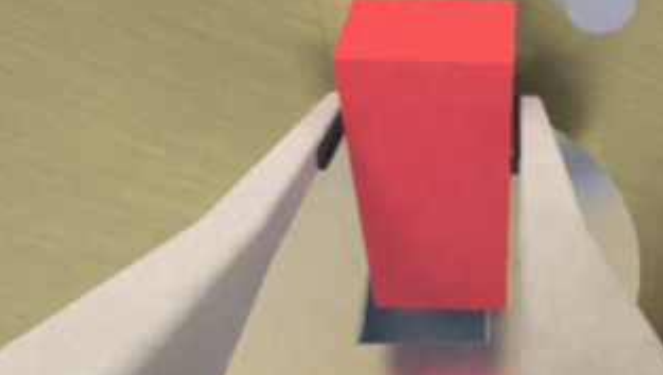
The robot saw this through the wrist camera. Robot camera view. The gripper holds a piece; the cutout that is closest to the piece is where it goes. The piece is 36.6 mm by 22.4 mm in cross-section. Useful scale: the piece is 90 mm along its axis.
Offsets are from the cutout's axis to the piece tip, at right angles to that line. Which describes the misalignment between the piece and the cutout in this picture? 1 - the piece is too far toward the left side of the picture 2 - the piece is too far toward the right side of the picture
2
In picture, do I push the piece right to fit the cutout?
No
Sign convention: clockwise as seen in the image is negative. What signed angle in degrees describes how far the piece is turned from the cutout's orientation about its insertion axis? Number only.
-2.4
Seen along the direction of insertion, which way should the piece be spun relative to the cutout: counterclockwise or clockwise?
It should be spun counterclockwise.
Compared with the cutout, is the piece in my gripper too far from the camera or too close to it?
It's too close to the camera.
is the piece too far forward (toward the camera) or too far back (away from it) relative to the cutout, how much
too far forward, 1.2 mm
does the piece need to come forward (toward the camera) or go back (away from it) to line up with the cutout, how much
back, 1.2 mm
